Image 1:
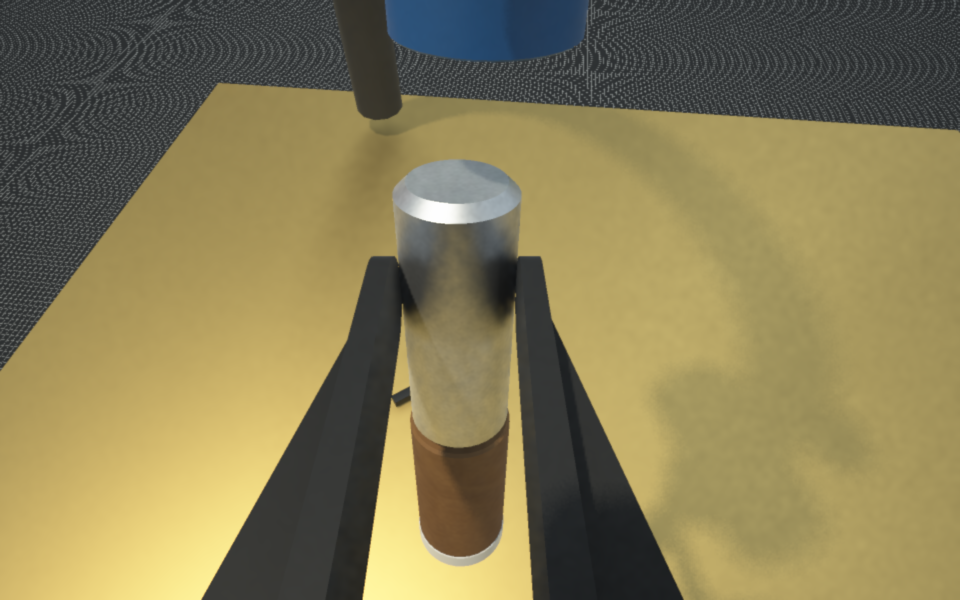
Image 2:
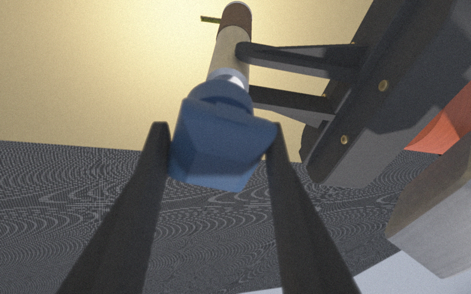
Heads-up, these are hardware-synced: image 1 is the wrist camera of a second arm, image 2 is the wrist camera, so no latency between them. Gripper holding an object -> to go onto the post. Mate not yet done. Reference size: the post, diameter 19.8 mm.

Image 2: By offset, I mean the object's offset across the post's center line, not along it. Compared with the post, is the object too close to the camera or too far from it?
Too close

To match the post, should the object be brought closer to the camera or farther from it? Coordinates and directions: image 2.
Farther

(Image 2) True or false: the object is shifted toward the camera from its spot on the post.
True

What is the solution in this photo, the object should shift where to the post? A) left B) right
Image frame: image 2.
B

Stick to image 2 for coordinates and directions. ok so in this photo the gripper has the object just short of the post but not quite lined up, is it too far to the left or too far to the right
too far to the left

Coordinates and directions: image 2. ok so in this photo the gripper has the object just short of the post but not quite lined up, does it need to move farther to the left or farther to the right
farther to the right

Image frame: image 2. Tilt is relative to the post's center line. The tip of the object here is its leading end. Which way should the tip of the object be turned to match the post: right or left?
Right
